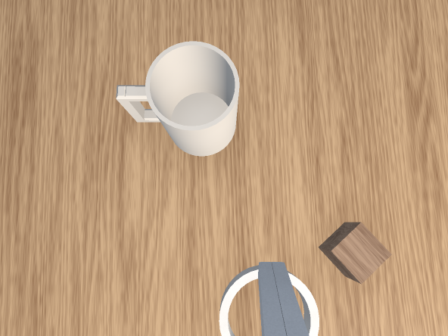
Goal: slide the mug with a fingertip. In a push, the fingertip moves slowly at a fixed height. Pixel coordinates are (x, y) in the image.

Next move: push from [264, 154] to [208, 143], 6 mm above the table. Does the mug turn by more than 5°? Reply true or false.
true

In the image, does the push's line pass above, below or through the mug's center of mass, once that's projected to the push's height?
Below it

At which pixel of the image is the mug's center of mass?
[192, 109]

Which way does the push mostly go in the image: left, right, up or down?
left
